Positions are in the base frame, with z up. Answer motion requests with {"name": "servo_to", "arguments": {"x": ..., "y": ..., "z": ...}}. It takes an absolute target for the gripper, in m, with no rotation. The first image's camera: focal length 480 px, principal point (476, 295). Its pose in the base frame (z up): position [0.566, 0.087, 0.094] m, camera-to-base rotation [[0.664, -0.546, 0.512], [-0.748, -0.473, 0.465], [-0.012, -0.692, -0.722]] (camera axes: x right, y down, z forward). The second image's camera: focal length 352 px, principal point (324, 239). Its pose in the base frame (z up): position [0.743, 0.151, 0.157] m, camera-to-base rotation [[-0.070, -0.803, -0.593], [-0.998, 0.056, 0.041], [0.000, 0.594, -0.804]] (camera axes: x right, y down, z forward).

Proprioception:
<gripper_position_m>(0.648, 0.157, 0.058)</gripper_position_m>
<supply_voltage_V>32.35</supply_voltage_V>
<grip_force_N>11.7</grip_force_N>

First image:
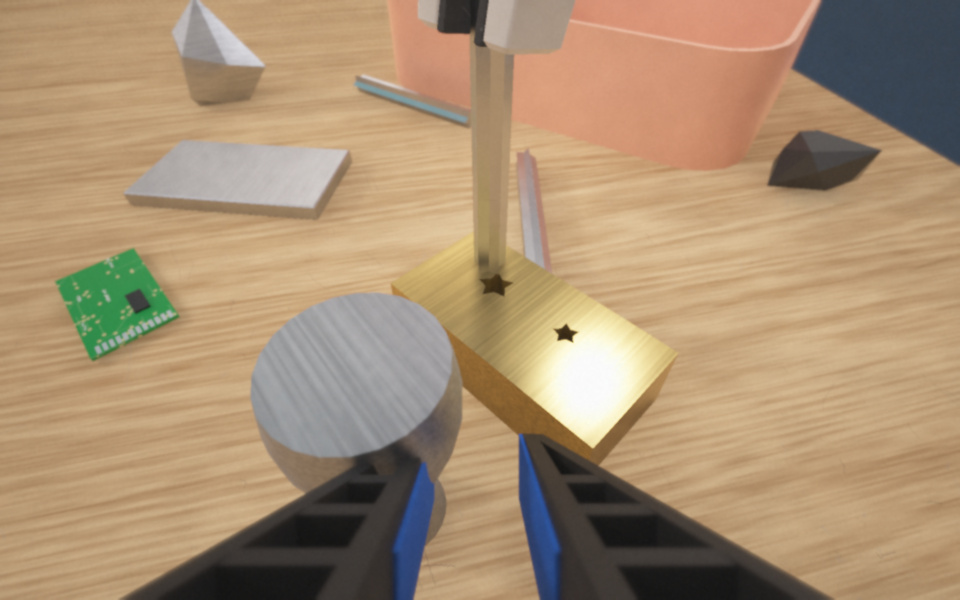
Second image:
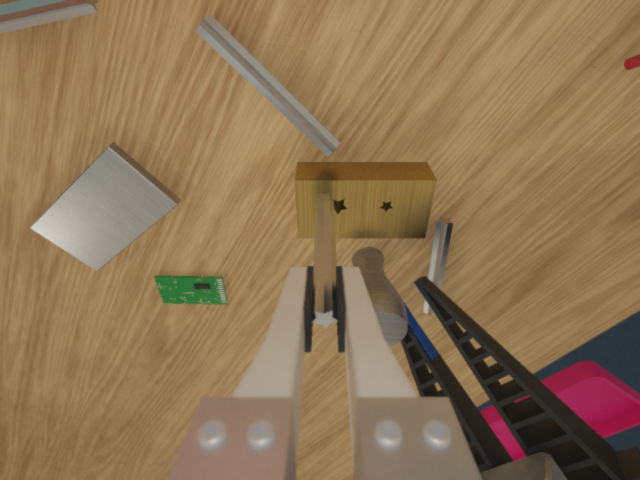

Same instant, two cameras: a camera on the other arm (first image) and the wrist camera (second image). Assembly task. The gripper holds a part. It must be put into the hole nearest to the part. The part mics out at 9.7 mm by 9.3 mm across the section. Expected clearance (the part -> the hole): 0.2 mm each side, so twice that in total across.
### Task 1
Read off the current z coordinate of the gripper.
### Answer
0.058 m

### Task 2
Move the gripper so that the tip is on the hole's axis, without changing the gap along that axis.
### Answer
{"name": "servo_to", "arguments": {"x": 0.643, "y": 0.150, "z": 0.058}}
